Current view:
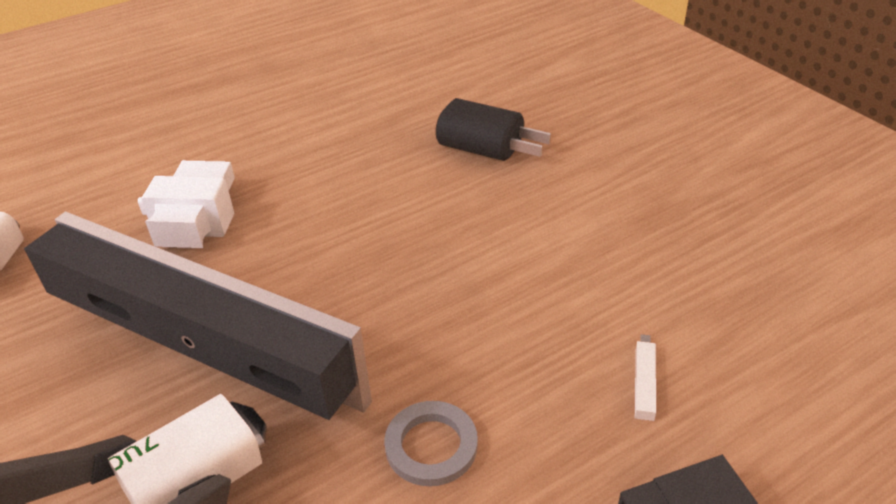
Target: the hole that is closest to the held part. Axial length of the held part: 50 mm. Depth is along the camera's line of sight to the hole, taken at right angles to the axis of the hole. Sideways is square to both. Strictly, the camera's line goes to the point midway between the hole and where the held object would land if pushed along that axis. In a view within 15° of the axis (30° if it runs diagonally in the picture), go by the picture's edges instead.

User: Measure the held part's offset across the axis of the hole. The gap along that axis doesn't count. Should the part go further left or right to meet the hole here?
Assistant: left
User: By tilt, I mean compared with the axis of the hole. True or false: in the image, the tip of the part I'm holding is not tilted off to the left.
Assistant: True
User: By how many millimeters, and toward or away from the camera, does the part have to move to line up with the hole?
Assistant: 7 mm toward the camera.
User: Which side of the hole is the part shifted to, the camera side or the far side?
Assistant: The far side, 7 mm.
